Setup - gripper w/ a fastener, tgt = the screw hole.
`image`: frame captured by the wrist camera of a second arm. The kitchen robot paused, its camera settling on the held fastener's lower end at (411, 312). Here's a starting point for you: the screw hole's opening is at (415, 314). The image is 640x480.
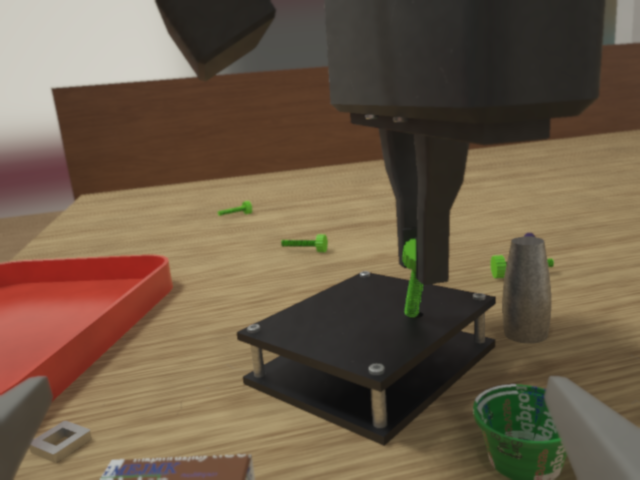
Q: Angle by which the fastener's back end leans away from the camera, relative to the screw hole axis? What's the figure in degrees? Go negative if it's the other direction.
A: -25
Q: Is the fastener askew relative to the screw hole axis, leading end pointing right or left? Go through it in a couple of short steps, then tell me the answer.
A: Leading end at (411, 312)
10 mm back along its center line: (414, 296)
If it were straight, that would be at (410, 291)
The difference has a component of 3.4 px right
At about 2.37 px/mm, that's 3.4 / 2.37 = 1.4 mm
Its back end leans asin(1.4 / 10) = 8° that way, so its leading end points left
Final answer: left
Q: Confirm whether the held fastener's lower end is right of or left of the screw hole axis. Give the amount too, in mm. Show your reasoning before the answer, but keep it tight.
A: Leading end at (411, 312), screw hole at (415, 314)
Gap along the axis ≈ 1.3 mm
Pushed straight in, it lands at (411, 315)
Its miss has a component of 3.8 px left
Scale that way ≈ 2.31 px/mm
Offset = 3.8 / 2.31 = 1.6 mm
Final answer: left, 1.6 mm
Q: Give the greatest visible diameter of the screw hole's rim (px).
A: 17 px
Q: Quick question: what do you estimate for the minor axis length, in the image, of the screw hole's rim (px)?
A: 7 px
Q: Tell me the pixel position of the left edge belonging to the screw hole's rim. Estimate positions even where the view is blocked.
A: (406, 314)
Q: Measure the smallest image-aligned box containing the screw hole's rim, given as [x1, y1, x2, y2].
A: [406, 311, 423, 318]
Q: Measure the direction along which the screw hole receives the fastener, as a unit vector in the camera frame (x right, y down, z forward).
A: [0.08, 0.96, 0.27]
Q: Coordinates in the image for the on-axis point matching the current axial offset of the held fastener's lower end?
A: (415, 311)
